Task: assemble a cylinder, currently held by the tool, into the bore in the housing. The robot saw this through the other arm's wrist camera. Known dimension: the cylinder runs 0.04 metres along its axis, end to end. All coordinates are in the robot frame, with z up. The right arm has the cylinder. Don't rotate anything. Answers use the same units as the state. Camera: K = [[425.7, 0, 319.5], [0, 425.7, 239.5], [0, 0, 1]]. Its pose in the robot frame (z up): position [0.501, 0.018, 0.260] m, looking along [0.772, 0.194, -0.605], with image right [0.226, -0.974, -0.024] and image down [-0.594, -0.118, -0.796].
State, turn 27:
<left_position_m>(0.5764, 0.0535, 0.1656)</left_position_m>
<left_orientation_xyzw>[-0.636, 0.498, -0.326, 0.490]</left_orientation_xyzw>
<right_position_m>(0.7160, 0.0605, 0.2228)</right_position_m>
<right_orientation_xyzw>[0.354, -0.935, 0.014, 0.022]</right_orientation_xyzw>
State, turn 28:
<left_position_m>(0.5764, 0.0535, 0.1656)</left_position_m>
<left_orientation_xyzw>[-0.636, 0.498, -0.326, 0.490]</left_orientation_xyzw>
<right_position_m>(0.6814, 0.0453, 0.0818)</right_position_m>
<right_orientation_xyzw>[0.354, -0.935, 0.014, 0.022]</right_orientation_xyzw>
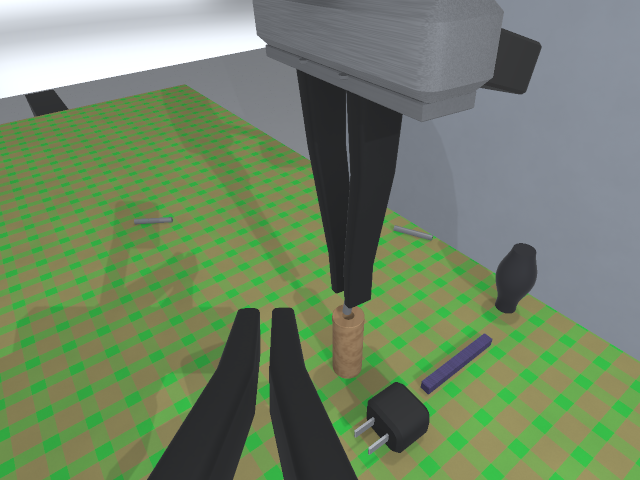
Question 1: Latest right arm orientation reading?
[0.354, -0.935, 0.014, 0.022]

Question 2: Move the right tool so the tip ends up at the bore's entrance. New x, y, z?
(0.6847, 0.0448, 0.0747)

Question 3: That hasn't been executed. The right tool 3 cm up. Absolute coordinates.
(0.6814, 0.0453, 0.1118)
